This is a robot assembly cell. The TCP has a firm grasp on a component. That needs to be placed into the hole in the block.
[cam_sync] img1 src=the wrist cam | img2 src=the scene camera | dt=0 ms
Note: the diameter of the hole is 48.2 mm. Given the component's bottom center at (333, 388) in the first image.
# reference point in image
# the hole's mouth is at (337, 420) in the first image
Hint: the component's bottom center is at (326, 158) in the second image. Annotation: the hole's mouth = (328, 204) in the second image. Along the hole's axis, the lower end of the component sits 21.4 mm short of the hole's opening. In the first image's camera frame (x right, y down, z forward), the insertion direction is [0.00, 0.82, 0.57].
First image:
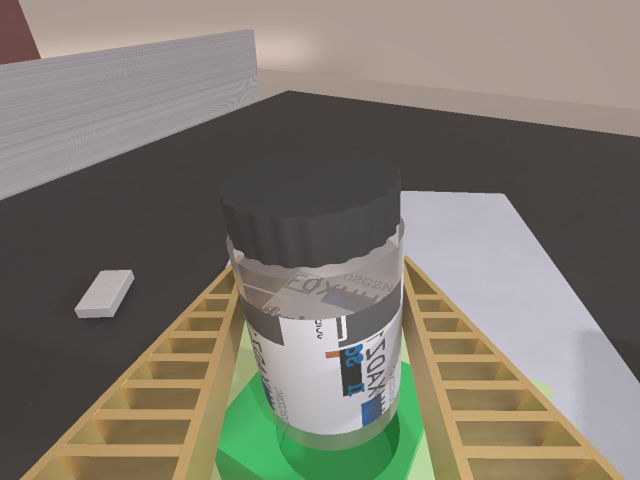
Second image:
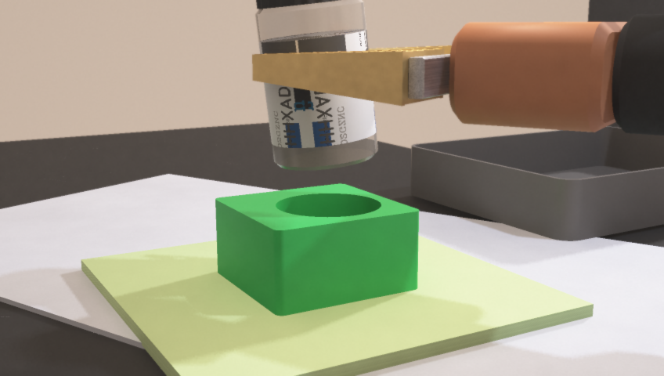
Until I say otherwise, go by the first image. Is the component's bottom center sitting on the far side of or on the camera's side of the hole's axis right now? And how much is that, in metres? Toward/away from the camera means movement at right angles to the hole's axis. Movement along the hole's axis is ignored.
0.0004 m to the camera's side

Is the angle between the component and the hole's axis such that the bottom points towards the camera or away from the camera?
towards

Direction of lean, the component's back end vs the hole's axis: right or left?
left

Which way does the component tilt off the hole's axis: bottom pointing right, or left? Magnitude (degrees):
5° right

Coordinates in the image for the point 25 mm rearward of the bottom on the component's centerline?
(327, 338)

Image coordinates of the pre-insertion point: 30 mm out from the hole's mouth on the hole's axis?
(339, 372)

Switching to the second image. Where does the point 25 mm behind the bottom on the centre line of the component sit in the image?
(320, 103)

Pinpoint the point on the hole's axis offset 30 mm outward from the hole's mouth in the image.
(328, 139)

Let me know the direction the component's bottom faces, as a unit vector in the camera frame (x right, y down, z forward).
[0.11, 0.96, 0.24]

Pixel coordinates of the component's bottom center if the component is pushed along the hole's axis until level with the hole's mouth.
(326, 205)

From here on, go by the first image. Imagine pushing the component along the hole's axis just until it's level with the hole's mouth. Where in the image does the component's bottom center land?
(332, 420)
